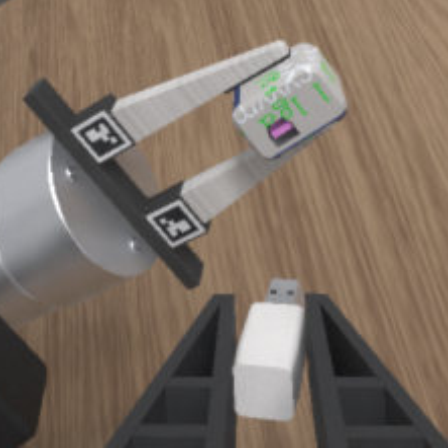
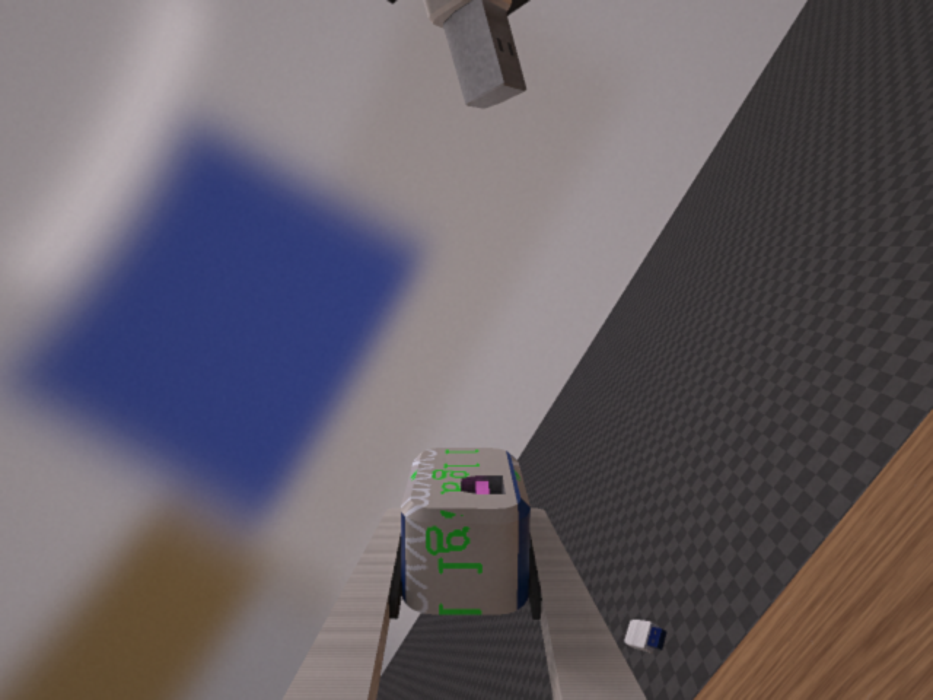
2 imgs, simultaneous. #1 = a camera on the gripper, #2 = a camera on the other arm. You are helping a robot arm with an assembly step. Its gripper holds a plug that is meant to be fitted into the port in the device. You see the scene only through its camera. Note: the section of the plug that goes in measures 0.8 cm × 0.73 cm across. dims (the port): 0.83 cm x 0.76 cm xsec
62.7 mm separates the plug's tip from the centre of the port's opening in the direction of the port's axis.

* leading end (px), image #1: [286, 295]
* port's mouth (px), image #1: [281, 131]
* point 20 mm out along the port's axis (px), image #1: [285, 169]
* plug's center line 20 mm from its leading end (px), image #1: [272, 350]
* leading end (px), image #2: [495, 98]
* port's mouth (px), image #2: [482, 484]
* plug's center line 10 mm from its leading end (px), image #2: [476, 28]
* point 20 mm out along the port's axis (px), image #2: [483, 372]
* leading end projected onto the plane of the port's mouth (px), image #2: [490, 493]
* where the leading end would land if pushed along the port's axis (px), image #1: [274, 141]

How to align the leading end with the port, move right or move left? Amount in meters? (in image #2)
left, 0.0014 m

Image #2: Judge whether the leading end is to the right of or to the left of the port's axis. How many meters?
right, 0.0014 m

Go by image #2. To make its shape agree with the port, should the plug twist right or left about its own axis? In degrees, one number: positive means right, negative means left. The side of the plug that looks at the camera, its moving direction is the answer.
31

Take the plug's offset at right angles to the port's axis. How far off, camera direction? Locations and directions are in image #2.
3.6 mm too close to the camera.

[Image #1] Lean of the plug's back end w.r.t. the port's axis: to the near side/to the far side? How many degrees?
near side, 14°
